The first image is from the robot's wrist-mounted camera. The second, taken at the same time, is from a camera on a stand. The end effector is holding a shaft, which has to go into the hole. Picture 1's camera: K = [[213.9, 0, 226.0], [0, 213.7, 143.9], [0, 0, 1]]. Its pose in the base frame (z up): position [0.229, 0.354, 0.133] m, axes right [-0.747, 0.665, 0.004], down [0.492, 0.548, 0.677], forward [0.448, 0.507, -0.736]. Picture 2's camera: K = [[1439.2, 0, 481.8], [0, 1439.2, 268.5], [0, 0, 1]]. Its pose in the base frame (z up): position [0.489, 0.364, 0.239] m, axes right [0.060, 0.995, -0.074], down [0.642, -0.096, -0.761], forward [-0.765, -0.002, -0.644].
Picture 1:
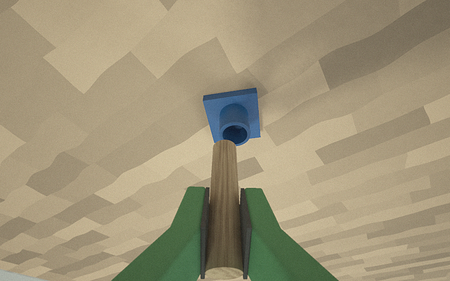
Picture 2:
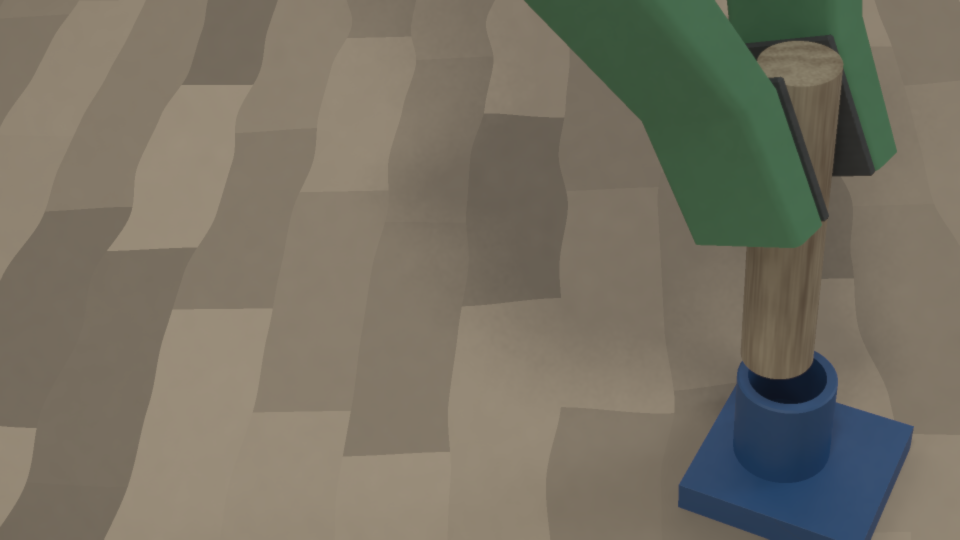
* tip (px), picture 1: [224, 148]
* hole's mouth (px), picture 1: [234, 135]
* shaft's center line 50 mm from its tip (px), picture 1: [224, 229]
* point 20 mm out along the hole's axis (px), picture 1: [236, 157]
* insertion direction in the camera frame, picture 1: [0.00, -0.68, 0.74]
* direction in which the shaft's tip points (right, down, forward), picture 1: [0.00, -0.68, 0.74]
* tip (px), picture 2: [776, 353]
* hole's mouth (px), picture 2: [787, 376]
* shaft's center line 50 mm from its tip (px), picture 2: [793, 145]
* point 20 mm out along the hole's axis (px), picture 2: [793, 303]
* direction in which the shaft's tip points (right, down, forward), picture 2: [0.07, 0.76, 0.64]
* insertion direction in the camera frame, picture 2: [0.07, 0.76, 0.64]
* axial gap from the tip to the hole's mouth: 0.0117 m
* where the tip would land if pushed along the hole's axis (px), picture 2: [773, 396]
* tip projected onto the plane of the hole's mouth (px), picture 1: [224, 135]
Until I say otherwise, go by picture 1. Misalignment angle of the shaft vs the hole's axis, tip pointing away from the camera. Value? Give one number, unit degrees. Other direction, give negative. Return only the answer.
0
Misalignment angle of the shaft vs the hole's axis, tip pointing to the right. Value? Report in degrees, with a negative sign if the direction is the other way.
0
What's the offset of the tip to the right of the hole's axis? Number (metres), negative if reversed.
-0.0065
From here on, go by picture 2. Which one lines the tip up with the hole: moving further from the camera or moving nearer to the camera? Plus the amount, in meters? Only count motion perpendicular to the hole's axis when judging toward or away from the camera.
further, 0.0060 m
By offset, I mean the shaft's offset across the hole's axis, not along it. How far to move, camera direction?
6.0 mm away from the camera.
